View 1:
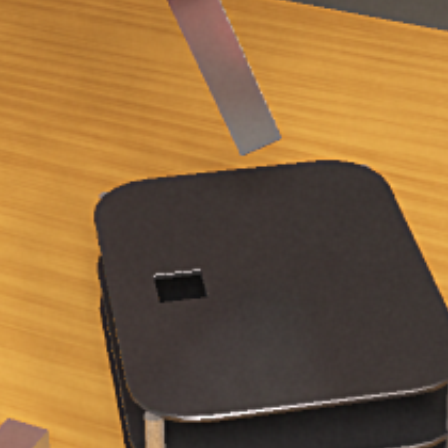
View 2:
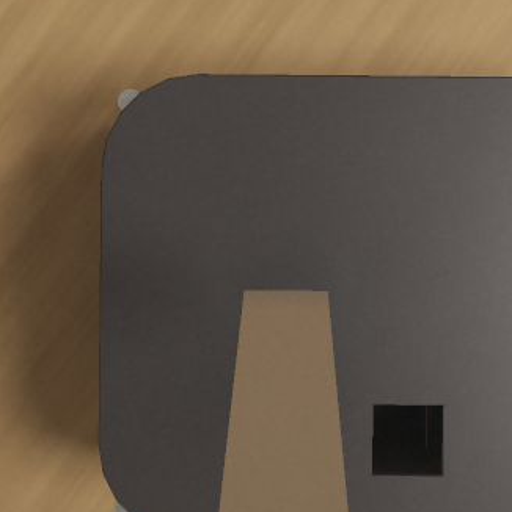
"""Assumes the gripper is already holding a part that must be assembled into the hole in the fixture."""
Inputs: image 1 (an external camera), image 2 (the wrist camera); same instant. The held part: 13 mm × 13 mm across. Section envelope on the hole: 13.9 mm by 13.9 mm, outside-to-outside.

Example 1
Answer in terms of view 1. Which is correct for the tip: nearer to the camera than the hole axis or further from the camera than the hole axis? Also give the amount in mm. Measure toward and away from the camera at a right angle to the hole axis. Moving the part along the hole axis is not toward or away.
further, 28.3 mm
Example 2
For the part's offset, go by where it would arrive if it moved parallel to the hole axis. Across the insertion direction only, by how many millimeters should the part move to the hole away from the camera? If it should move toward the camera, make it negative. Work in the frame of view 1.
-28.3 mm
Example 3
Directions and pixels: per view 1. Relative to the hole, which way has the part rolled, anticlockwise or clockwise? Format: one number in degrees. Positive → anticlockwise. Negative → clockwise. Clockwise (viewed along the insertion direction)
0
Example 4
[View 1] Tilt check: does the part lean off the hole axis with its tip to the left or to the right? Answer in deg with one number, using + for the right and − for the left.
+21
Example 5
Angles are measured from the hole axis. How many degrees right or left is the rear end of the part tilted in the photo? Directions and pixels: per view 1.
21° left.
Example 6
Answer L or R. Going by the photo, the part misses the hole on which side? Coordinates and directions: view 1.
R
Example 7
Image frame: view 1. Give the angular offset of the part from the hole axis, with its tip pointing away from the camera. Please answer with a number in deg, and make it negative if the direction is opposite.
+3
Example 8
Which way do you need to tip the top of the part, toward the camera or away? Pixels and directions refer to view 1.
away
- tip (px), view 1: (258, 138)
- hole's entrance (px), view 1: (180, 285)
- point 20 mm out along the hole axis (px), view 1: (178, 227)
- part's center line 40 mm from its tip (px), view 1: (207, 28)
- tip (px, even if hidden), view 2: (285, 324)
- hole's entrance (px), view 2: (407, 440)
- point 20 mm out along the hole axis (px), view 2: (424, 474)
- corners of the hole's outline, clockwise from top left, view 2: (373, 405), (443, 405), (442, 475), (372, 474)
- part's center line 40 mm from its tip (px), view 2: (283, 499)
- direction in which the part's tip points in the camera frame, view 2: [0.01, -0.36, 0.93]
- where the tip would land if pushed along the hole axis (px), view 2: (285, 299)
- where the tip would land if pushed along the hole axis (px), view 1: (259, 229)
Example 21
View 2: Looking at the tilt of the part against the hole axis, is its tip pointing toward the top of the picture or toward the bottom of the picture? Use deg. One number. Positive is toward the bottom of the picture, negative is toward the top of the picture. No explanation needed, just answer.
-21
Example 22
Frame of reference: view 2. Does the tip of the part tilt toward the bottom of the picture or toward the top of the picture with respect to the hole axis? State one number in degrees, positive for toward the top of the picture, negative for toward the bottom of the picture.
+21
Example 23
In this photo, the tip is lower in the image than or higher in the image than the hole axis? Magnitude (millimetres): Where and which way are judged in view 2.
higher, 27.9 mm
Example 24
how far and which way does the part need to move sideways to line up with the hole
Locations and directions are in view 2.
24.2 mm right
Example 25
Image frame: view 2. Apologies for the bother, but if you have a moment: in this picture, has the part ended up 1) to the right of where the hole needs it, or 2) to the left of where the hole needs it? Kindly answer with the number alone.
2
